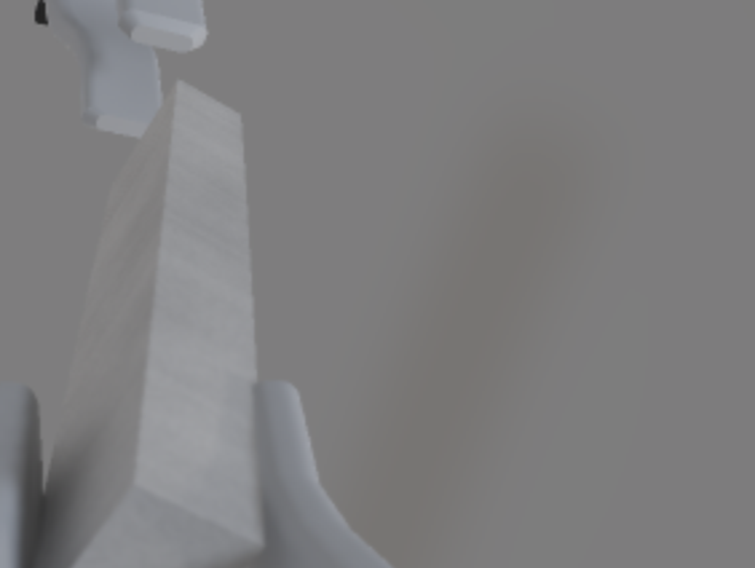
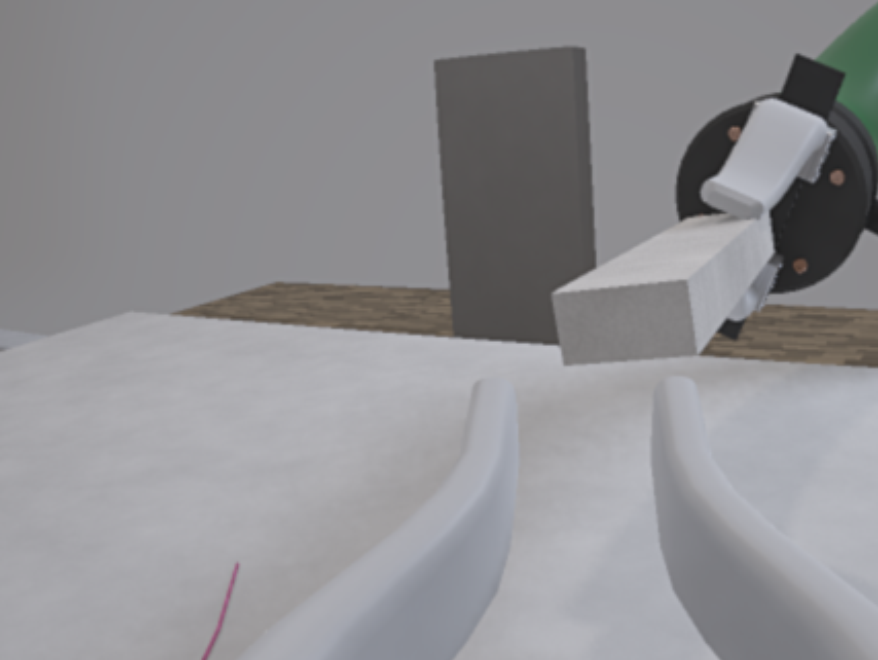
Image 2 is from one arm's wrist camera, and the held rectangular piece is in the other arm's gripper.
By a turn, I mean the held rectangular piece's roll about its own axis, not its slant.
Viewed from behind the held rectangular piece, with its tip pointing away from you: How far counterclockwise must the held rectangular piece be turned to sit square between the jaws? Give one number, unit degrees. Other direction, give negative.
+30
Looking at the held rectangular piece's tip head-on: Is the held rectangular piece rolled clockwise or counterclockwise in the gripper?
Counterclockwise
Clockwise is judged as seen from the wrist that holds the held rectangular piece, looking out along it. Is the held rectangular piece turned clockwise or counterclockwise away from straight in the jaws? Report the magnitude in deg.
30 deg clockwise
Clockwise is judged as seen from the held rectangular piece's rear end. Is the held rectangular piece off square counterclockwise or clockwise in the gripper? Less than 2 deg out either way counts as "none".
Clockwise
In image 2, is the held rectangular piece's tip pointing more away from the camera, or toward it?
Toward
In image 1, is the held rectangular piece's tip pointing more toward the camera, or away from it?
Away
